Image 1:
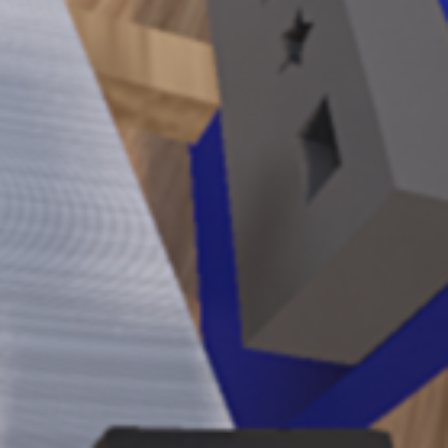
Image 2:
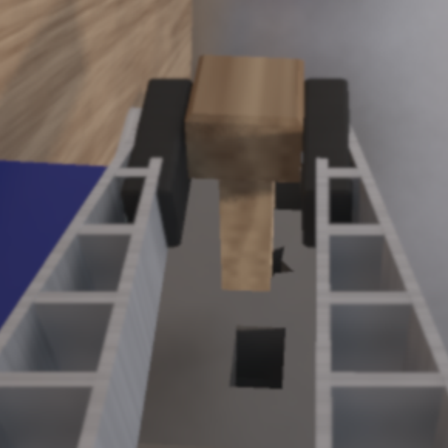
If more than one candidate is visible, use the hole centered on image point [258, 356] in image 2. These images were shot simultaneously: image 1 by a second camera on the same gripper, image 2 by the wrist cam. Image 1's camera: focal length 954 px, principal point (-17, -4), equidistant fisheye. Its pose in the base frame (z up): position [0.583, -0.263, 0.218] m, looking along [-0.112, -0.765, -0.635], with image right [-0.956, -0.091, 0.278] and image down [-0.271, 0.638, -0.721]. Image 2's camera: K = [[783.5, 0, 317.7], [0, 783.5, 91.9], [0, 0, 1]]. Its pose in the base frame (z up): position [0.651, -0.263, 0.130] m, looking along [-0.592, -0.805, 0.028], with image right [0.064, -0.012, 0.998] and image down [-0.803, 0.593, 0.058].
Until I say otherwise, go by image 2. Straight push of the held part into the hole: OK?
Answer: No. Shift the held part 2.5 mm to the right and 9.2 mm nearer to the camera. Then guide it straight in.
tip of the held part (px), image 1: (204, 94)
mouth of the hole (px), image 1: (316, 149)
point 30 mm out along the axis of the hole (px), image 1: (142, 103)
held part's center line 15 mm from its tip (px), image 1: (116, 71)
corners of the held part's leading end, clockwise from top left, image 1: (212, 45), (220, 104), (195, 143), (189, 84)
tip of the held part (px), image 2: (248, 264)
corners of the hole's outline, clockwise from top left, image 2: (236, 325), (285, 327), (282, 389), (228, 386)
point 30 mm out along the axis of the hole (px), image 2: (261, 257)
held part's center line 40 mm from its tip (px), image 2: (248, 107)
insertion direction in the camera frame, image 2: [-0.06, 0.80, 0.59]
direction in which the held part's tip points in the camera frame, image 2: [-0.05, 0.80, 0.59]
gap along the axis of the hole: 17.8 mm
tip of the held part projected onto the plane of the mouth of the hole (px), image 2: (247, 319)
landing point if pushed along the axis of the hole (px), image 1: (299, 119)
